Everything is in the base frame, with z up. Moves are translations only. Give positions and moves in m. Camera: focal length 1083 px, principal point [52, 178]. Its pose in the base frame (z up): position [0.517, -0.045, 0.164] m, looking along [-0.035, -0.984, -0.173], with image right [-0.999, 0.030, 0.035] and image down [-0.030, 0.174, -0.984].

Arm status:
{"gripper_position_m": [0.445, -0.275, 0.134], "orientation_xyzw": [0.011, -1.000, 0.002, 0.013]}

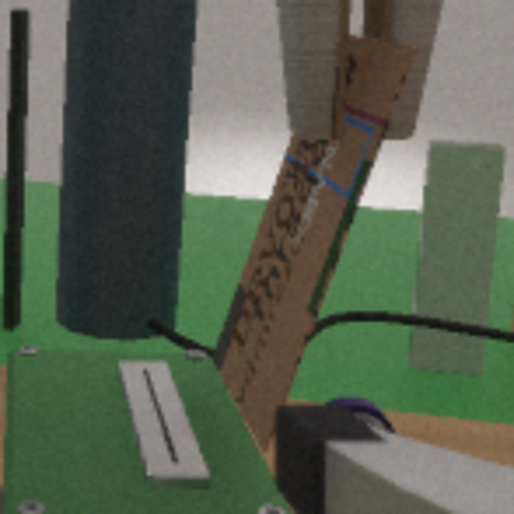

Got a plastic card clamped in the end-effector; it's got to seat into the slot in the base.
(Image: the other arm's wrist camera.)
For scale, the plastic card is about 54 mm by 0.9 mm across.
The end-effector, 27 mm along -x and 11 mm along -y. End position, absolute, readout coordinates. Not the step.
[0.418, -0.286, 0.134]
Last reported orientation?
[0.011, -1.000, 0.002, 0.013]
